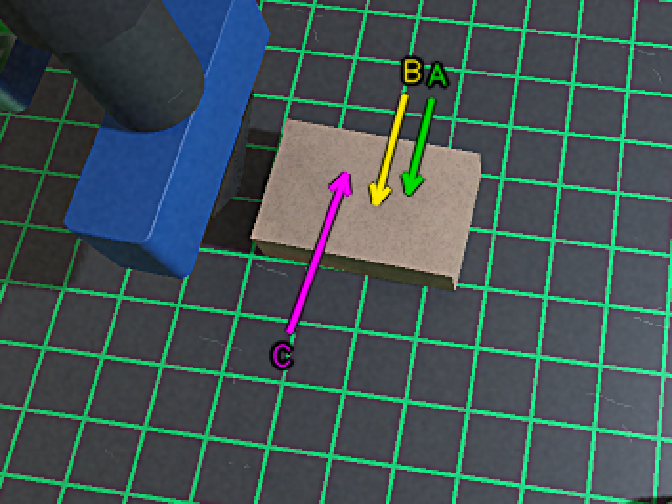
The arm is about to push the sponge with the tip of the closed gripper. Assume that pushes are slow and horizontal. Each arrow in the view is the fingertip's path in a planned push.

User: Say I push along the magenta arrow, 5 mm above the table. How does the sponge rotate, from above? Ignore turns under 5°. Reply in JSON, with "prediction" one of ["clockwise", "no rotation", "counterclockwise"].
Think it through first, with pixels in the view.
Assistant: The push goes from (290, 331) to (345, 175).
In the view, it goes mostly up.
The center of mass is at (371, 205). Projected to the push's height, it's at (373, 211).
The push's line passes left of the center of mass.
Pushing up, left of the center of mass, turns it clockwise.
Answer: {"prediction": "clockwise"}
